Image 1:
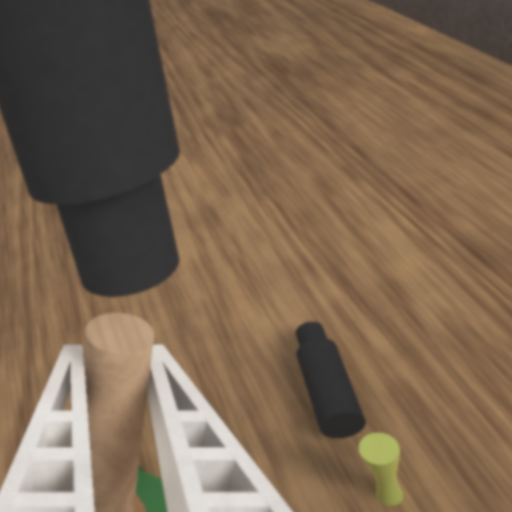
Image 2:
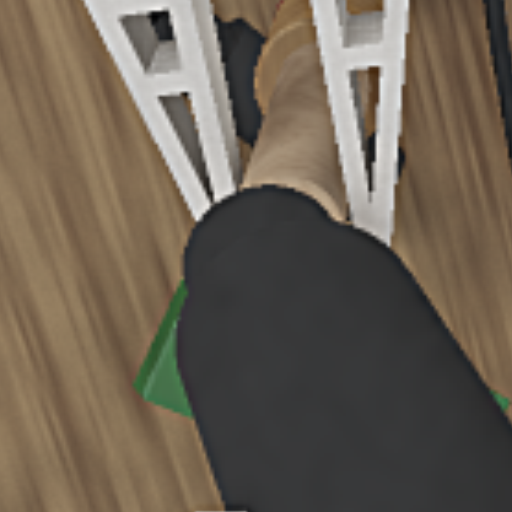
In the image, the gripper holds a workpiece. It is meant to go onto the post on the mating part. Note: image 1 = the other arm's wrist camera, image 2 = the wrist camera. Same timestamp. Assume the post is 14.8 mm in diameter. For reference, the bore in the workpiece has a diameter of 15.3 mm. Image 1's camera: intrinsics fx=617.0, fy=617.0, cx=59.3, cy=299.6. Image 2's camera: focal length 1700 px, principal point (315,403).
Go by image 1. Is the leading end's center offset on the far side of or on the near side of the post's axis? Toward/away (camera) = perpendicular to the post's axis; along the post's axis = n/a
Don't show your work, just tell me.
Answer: near side
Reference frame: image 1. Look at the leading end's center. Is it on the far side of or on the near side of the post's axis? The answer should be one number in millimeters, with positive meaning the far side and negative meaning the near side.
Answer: -3
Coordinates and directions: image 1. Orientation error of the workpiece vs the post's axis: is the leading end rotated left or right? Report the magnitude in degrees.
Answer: 17° right
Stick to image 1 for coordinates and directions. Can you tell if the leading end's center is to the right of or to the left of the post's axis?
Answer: right
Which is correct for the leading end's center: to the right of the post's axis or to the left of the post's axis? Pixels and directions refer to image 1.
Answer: right
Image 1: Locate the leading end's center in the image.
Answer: (129,270)
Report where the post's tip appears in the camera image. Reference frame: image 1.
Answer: (119,332)
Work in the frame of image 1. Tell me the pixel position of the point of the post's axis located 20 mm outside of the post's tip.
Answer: (126,250)
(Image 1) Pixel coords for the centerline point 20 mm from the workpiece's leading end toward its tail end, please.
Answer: (103,174)
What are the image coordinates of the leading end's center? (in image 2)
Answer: (263,261)
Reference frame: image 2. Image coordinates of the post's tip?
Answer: (287,230)
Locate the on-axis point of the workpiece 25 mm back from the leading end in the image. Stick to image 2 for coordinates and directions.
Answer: (308,353)
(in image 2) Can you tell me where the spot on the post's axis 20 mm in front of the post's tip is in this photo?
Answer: (270,295)
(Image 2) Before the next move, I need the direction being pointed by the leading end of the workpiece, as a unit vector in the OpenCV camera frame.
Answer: [-0.22, -0.47, 0.86]
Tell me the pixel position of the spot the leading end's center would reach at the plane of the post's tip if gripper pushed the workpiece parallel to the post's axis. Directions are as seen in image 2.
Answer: (278,206)
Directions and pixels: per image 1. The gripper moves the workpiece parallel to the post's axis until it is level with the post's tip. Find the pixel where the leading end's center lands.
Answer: (123,342)
